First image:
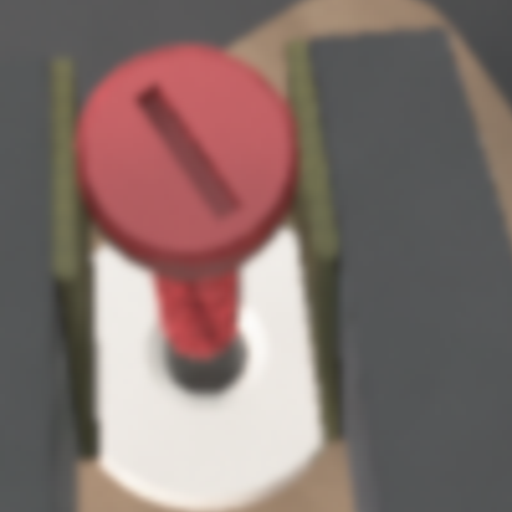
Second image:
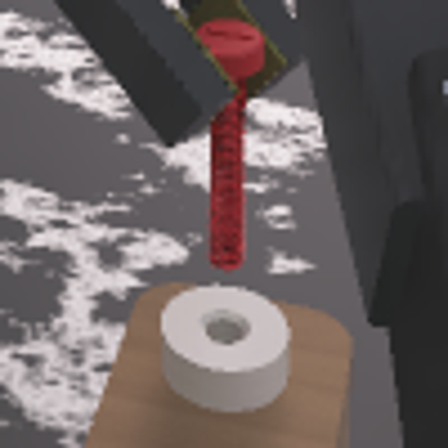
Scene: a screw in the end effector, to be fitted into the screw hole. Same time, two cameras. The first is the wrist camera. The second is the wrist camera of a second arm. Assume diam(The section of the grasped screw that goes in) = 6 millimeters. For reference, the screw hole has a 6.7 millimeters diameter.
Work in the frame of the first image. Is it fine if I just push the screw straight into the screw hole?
Yes. It's lined up and straight, so slide it straight in.

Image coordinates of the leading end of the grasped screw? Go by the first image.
[200, 315]

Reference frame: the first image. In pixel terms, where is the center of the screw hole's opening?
[205, 350]

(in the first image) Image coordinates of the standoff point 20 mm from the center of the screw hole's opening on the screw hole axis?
[201, 298]

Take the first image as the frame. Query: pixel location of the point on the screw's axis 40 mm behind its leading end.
[188, 169]

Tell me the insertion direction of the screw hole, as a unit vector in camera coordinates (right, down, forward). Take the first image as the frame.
[0.06, 0.19, 0.98]

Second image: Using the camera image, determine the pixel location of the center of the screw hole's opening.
[224, 326]

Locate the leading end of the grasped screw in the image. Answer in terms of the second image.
[226, 260]

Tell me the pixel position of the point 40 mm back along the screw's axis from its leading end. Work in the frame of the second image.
[228, 54]

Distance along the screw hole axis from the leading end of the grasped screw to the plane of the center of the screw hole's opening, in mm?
13.6 mm

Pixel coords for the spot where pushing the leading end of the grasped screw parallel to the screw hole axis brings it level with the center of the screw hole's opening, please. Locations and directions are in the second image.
[225, 326]

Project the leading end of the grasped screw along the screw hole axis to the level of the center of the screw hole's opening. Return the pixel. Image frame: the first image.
[203, 349]
